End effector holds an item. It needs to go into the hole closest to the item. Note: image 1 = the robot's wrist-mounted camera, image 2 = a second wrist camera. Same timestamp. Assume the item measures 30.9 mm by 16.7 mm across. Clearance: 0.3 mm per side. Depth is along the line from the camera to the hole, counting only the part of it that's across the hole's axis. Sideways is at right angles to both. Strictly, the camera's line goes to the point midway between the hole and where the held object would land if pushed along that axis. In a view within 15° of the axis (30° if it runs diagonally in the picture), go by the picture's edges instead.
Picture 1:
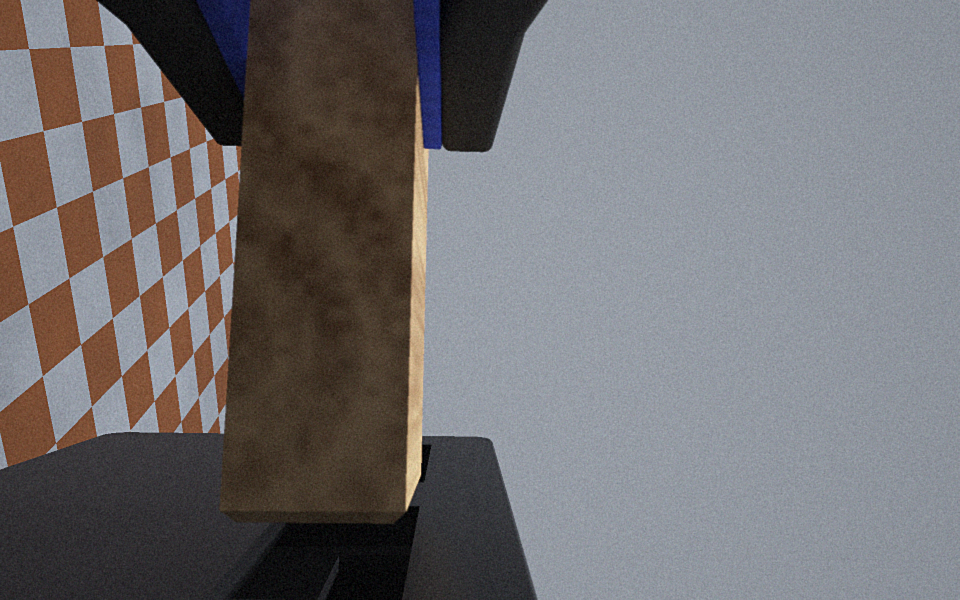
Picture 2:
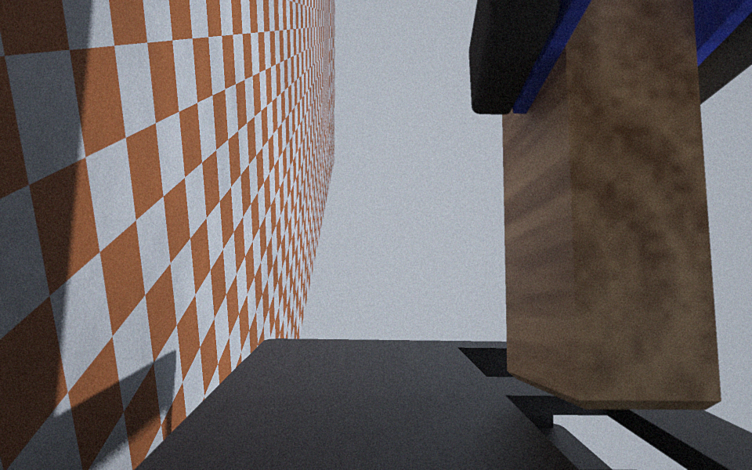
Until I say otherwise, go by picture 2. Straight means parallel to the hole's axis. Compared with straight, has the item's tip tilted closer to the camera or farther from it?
Closer to the camera.

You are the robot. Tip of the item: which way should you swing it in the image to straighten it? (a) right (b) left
b

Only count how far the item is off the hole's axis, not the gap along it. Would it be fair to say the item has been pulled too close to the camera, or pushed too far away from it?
pushed
